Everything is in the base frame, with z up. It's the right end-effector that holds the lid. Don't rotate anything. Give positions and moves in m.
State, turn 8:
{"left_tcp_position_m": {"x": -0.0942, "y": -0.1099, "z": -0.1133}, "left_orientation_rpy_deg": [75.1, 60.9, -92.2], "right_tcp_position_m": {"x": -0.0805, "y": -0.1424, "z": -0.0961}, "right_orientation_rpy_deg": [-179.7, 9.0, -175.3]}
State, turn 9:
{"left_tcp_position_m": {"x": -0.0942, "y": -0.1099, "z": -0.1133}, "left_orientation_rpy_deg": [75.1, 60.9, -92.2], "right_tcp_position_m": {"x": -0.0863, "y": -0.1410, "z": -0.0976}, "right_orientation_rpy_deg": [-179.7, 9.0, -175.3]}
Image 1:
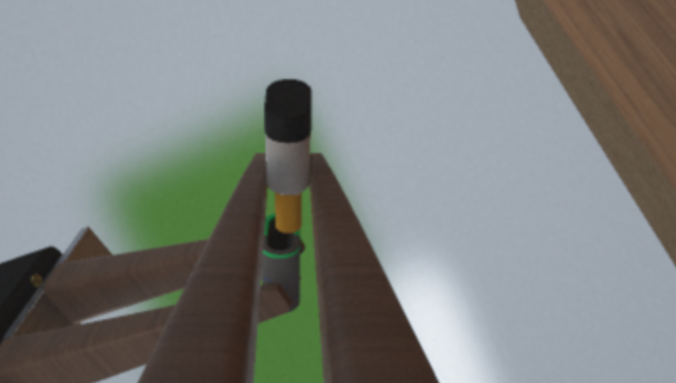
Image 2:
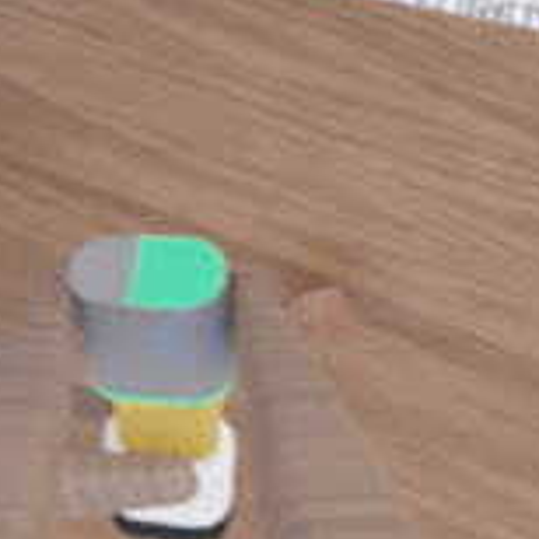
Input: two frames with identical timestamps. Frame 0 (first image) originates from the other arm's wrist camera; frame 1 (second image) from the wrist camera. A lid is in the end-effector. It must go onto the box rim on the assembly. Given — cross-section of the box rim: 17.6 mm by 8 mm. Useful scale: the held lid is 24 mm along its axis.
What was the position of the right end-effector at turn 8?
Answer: {"x": -0.0805, "y": -0.1424, "z": -0.0961}
